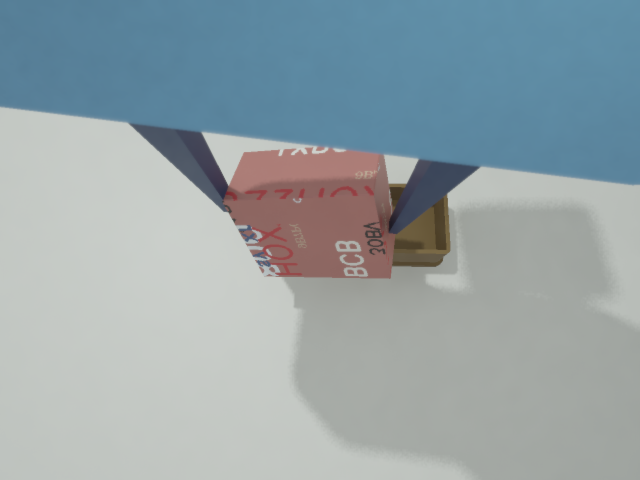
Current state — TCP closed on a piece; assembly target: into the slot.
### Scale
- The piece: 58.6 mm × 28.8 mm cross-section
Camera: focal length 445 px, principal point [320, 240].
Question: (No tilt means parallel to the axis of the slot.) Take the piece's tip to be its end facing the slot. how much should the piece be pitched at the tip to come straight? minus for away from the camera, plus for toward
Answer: -22°
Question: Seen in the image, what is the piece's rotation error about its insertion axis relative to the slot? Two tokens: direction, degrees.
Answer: clockwise 7
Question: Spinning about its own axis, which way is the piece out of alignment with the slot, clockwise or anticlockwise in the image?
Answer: It's out clockwise.
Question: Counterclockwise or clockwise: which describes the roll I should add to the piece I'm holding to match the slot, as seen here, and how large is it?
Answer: Counterclockwise, 7°.
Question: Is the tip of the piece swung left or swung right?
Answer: It's swung right.
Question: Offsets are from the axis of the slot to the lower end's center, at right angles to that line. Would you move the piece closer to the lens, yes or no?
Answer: No
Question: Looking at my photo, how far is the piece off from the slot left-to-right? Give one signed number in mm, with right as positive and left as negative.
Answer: -19.3 mm
